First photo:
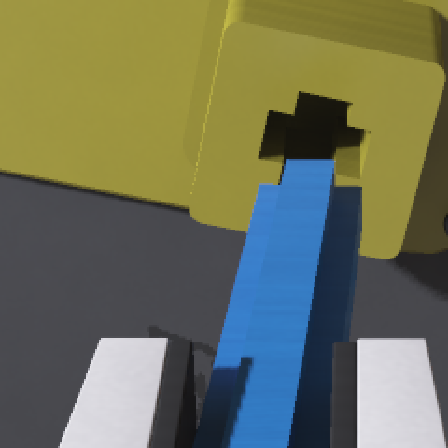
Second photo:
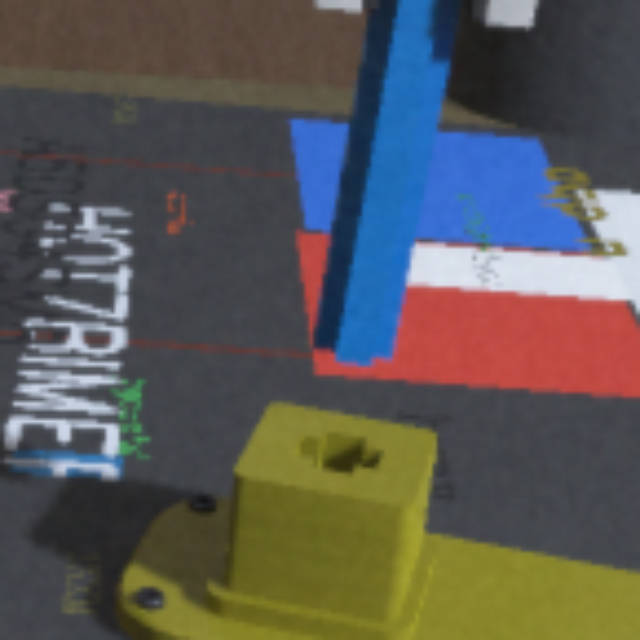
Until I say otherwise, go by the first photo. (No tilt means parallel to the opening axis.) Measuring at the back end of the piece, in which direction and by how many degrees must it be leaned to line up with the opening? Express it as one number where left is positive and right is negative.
-3°

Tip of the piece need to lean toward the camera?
Yes

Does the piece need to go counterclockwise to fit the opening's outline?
No

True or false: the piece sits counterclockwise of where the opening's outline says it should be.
True.
